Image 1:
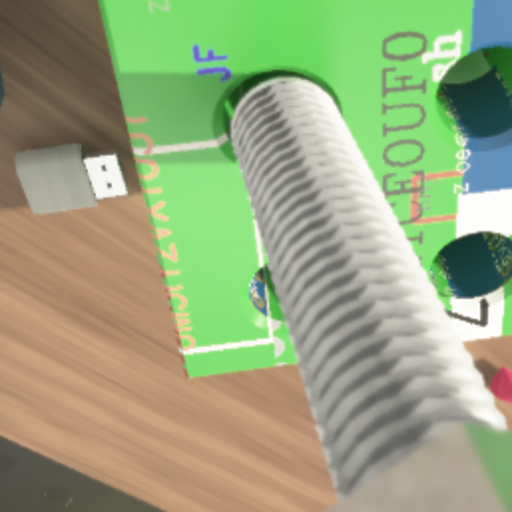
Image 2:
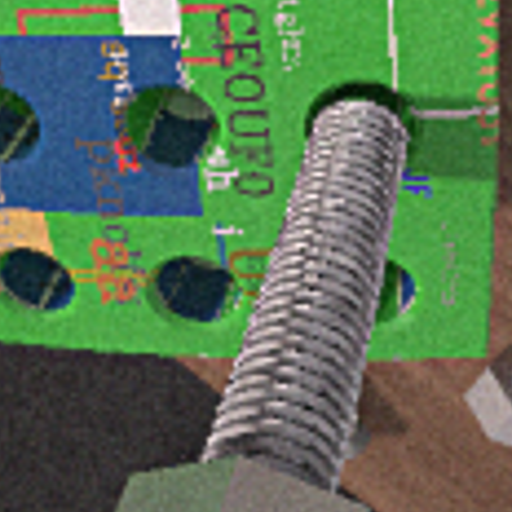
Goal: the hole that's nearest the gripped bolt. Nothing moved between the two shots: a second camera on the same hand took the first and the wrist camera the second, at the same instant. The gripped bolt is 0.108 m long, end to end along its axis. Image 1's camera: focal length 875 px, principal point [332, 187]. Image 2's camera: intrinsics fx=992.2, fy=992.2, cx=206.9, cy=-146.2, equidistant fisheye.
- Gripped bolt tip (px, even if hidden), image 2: [359, 136]
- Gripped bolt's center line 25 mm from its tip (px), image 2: [339, 218]
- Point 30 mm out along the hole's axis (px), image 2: [357, 215]
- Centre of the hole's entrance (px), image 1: [278, 123]
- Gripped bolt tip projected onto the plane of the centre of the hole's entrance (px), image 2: [360, 132]
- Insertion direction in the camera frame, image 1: [-0.13, -0.61, 0.78]
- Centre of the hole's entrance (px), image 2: [363, 129]
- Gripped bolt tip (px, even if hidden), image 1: [283, 123]
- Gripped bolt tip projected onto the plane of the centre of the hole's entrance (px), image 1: [282, 119]
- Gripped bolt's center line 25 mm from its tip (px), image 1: [312, 195]
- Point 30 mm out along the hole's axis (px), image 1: [294, 228]
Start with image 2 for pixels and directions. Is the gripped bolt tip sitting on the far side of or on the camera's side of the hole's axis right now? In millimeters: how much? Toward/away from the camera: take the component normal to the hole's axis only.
0.9 mm to the far side
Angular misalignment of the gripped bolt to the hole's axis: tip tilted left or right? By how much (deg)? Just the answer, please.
6° right
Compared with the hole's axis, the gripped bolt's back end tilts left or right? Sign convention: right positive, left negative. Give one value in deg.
-6
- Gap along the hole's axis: 1.5 mm
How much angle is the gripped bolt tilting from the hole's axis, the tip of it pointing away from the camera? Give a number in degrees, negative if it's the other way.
-6
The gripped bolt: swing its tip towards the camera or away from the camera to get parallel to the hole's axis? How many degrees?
6° away
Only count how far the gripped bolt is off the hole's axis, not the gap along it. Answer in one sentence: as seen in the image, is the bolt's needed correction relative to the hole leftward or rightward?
Its needed correction is rightward.
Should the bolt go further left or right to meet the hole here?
right
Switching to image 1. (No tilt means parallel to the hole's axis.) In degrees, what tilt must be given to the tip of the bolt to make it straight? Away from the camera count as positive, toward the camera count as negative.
-5°
